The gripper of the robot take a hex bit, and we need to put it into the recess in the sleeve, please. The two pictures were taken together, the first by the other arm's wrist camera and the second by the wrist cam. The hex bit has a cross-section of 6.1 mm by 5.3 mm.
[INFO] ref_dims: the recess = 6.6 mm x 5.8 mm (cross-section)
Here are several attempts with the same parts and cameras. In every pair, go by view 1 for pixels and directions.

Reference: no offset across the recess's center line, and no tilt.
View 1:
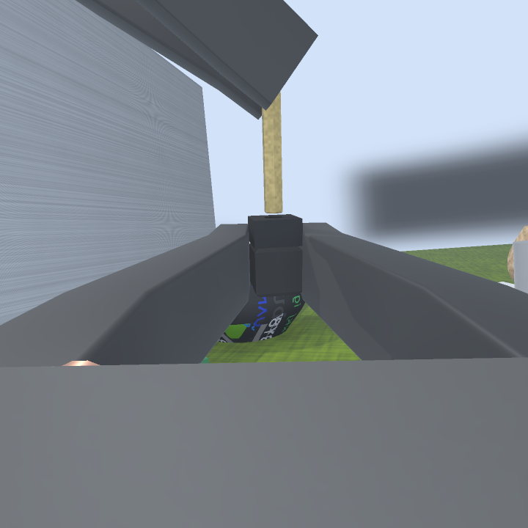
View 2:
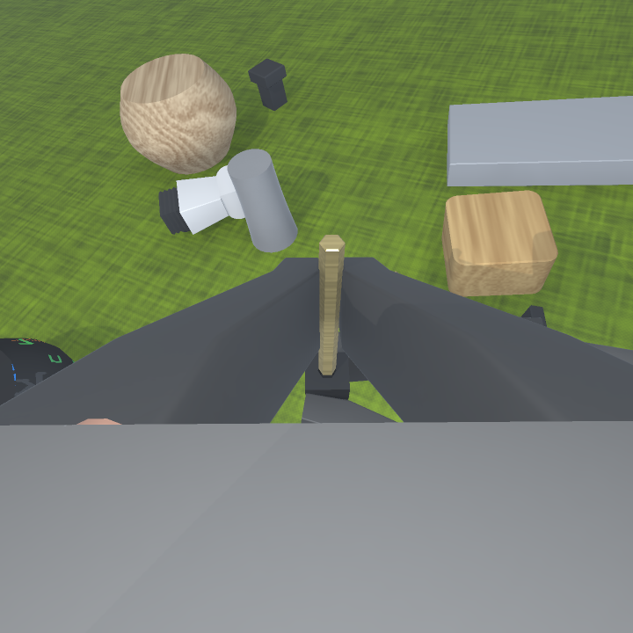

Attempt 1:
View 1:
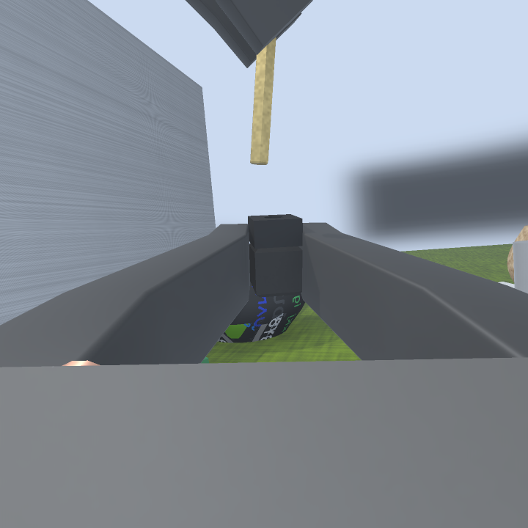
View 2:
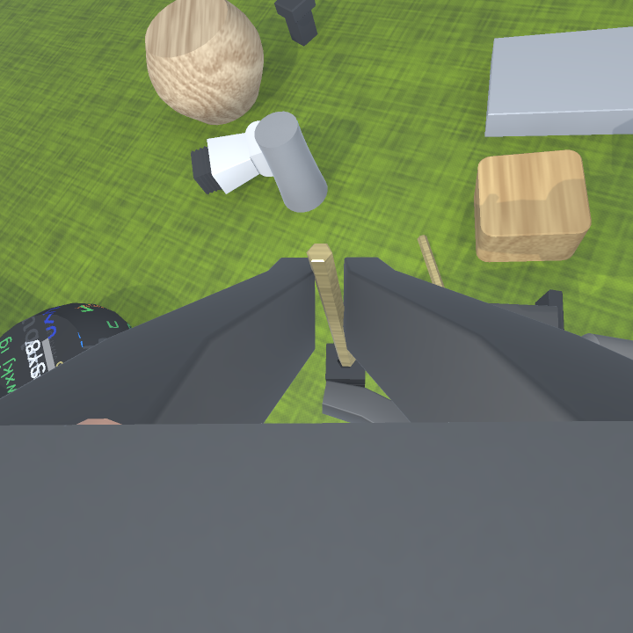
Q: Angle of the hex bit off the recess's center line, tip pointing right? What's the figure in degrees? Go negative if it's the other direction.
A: -5
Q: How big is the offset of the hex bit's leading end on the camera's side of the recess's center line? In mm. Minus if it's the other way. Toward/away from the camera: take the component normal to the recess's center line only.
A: +1.9
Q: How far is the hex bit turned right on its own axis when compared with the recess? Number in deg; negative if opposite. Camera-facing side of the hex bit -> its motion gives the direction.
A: -5
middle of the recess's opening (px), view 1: (273, 217)
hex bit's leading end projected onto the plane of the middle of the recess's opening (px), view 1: (260, 218)

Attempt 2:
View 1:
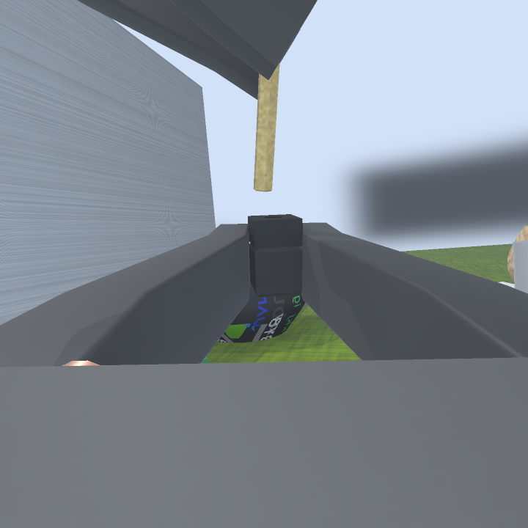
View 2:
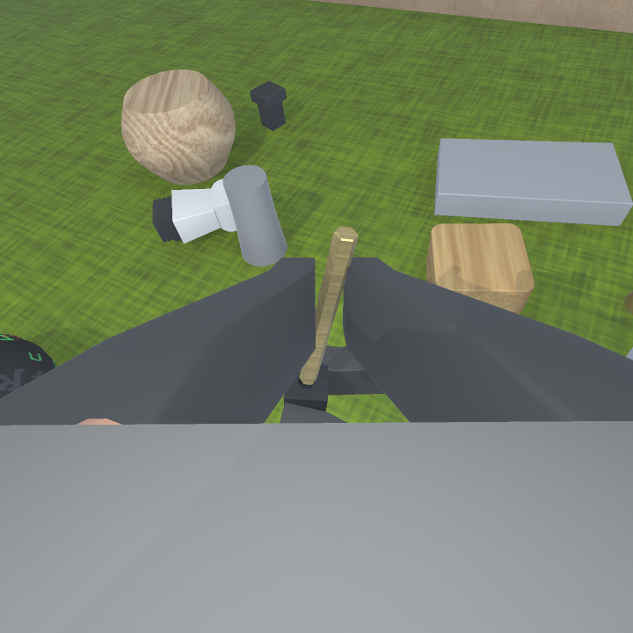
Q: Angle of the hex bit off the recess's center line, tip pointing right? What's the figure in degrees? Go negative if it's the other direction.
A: -5
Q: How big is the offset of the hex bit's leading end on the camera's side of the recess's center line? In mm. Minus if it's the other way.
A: +0.7
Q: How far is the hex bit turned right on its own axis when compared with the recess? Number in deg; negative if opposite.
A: +2
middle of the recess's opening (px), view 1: (273, 217)
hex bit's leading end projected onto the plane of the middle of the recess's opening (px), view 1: (263, 217)

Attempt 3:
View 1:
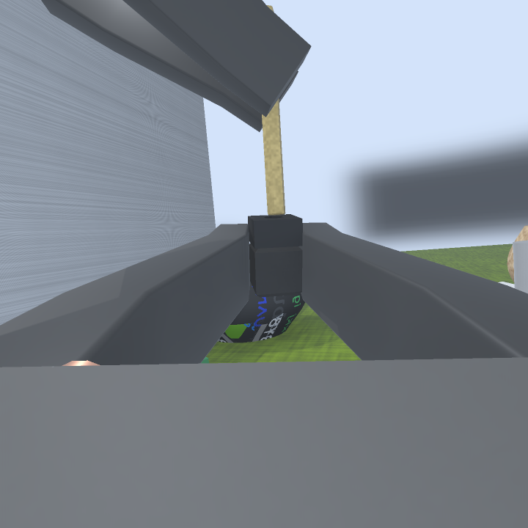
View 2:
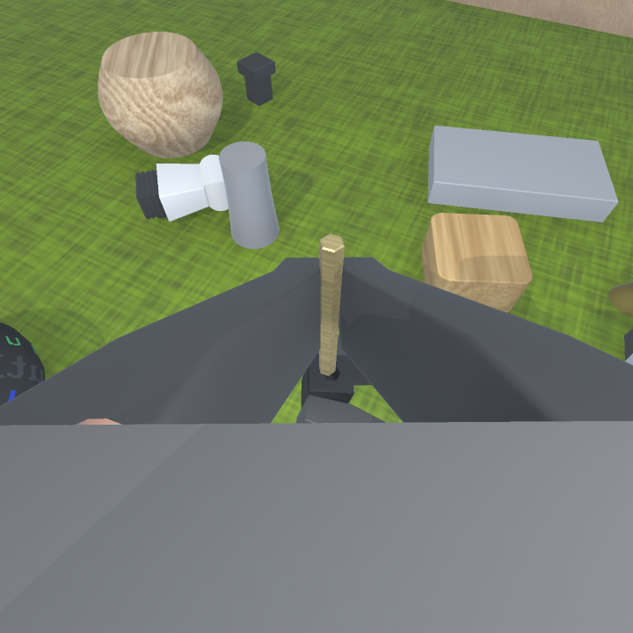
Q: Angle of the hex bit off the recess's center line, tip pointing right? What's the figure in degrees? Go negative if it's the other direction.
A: +2
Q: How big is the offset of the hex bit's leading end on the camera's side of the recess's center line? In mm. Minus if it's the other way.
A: -1.8
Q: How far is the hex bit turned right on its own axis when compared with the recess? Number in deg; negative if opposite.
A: -21
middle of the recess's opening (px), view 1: (273, 217)
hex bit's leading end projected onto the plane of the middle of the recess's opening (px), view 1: (276, 216)

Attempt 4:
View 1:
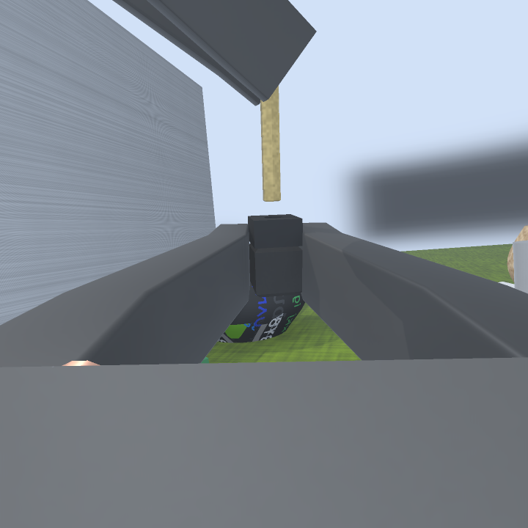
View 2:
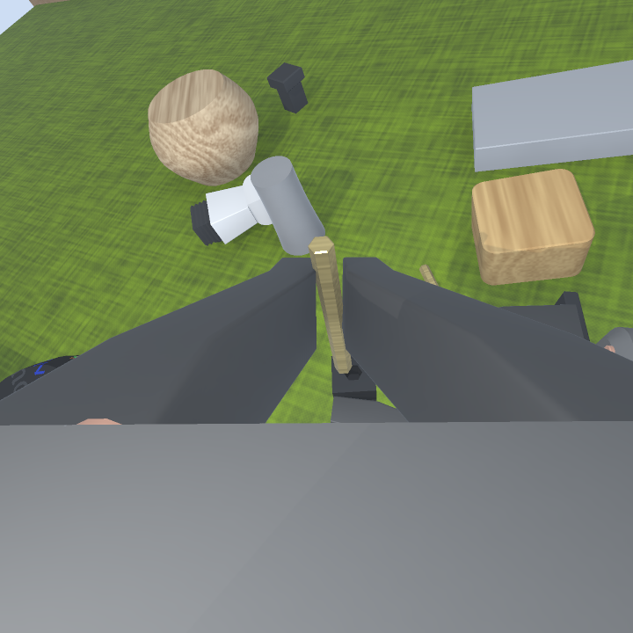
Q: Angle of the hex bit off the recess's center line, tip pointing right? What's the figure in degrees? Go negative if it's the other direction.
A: 0
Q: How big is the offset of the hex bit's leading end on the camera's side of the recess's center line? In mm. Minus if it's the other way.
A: -3.1
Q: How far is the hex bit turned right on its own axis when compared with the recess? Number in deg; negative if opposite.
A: 0
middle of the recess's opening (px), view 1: (273, 217)
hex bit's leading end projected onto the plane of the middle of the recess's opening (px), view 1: (272, 216)

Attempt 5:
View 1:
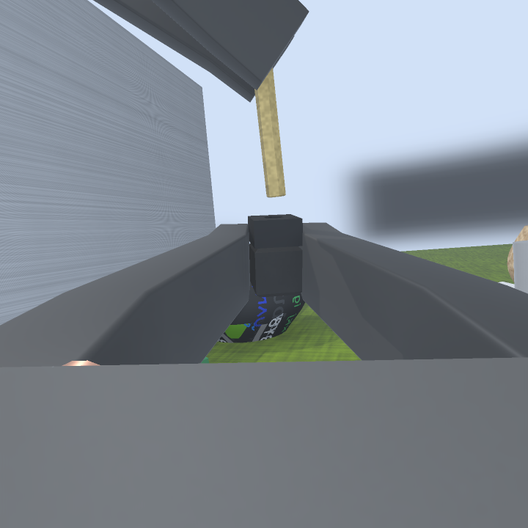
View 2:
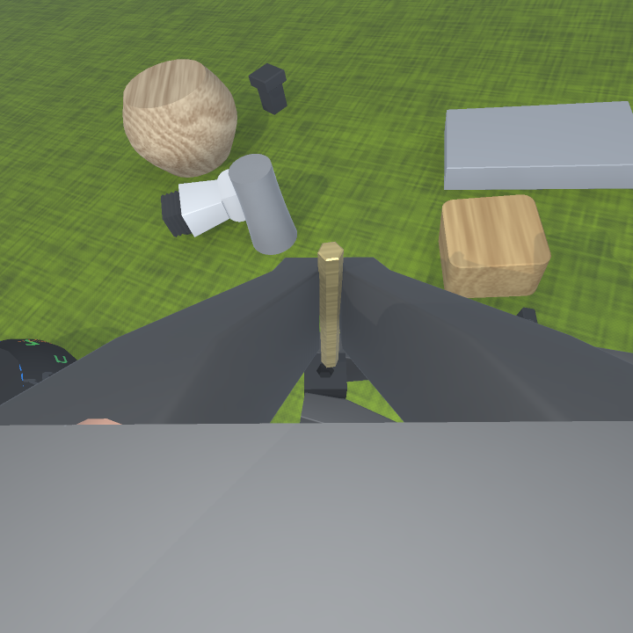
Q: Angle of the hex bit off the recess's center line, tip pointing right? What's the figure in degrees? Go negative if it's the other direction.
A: +5
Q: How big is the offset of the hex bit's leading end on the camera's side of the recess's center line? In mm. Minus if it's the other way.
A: +1.4
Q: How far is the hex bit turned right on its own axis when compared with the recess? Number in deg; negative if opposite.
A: +8
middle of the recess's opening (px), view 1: (273, 217)
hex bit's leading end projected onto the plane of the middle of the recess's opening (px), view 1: (276, 217)
